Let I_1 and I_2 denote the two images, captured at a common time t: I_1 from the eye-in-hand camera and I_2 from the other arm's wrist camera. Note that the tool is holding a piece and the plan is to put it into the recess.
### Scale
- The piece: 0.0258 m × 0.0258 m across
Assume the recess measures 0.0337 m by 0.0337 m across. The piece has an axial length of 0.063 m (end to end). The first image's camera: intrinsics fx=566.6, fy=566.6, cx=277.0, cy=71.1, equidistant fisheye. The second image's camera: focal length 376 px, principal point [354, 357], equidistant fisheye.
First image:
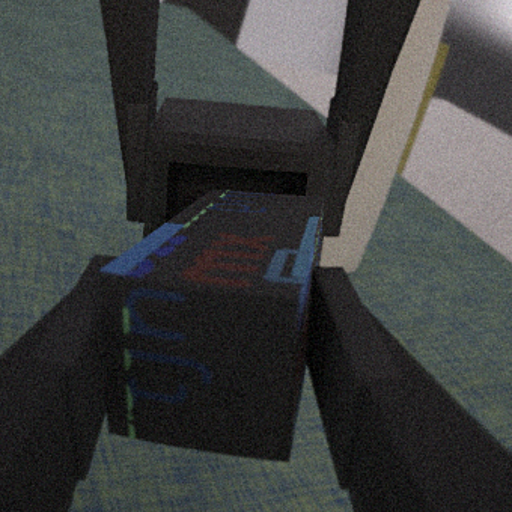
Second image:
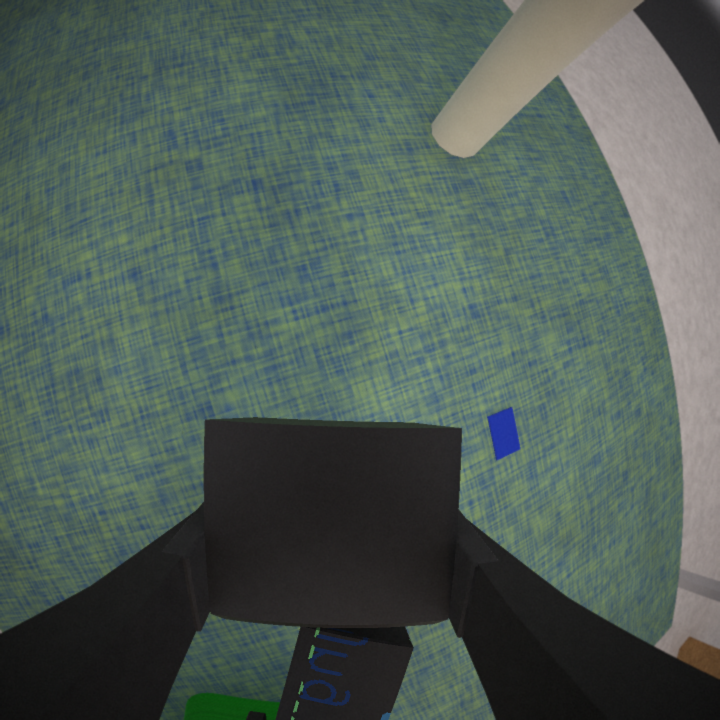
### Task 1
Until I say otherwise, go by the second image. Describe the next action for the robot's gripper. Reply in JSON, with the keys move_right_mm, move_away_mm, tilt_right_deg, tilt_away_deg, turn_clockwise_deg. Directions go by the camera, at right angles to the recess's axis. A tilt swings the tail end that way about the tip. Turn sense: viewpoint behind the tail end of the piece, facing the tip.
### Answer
{"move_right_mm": -7.4, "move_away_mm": 0.9, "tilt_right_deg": 12, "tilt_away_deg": 10, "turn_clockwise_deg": 4}
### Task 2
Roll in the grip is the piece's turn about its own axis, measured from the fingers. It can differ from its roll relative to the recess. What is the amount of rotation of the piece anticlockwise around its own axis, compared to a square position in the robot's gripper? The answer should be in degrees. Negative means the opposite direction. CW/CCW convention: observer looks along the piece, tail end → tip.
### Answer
1
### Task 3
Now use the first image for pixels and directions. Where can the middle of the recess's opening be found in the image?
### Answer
[232, 231]
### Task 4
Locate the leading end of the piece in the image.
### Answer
[265, 246]
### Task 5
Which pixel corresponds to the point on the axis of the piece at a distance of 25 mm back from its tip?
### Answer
[246, 282]
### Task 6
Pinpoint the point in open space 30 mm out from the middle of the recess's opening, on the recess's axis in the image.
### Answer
[233, 293]
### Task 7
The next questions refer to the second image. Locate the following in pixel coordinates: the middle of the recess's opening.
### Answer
[328, 582]
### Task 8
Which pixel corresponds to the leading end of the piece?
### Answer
[357, 617]
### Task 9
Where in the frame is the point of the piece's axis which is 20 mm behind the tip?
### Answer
[338, 679]
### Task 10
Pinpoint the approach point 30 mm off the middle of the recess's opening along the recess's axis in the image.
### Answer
[327, 672]
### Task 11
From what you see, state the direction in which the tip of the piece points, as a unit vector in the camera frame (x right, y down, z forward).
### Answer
[0.24, -0.92, 0.31]
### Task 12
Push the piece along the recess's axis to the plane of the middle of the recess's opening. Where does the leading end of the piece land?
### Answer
[358, 585]
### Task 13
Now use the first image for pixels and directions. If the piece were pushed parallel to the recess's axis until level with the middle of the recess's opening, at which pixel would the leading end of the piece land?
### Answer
[263, 229]
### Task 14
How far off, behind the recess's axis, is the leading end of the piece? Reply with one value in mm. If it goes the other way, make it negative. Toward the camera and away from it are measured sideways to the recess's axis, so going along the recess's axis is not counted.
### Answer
0
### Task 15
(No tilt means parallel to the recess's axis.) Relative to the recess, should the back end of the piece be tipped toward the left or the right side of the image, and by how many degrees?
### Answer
Toward the right side, 11 degrees
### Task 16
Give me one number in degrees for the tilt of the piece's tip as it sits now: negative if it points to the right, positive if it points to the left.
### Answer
-11°
